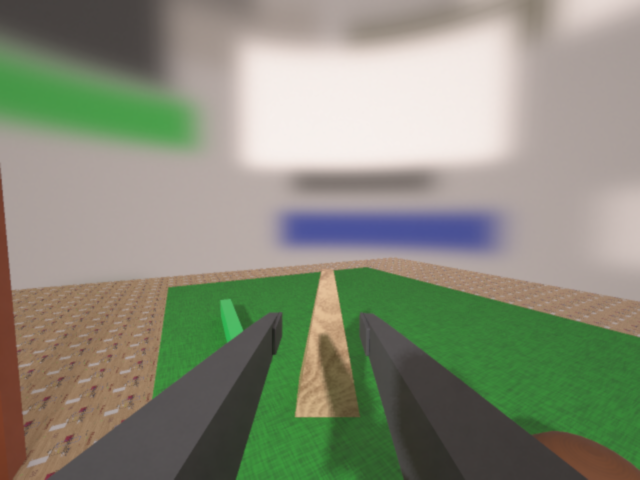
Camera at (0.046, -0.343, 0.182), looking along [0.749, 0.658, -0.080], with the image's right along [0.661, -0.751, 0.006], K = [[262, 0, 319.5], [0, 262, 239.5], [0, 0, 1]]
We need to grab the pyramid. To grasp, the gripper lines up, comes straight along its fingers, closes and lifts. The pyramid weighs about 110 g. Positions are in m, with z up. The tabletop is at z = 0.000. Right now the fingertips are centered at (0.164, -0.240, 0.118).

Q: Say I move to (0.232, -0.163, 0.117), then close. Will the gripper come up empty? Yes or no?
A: Yes

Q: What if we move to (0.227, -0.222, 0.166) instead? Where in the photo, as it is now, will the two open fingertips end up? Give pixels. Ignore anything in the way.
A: (325, 238) and (382, 239)

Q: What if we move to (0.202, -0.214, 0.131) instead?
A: (297, 284) and (357, 284)
